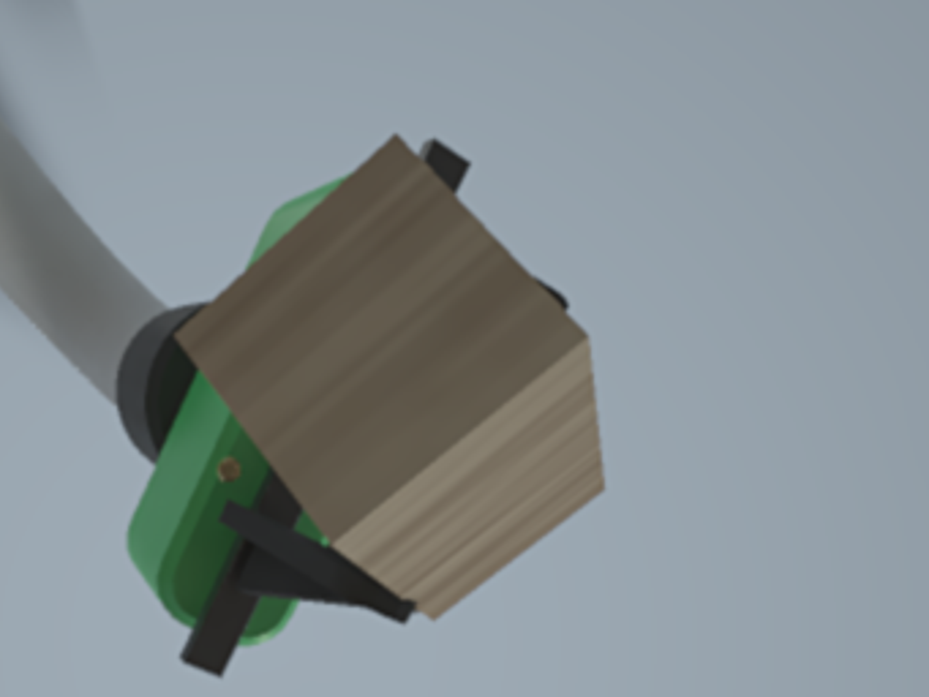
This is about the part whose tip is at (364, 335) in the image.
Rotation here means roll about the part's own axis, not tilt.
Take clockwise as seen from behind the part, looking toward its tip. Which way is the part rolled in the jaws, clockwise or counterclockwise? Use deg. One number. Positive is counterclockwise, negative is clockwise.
25
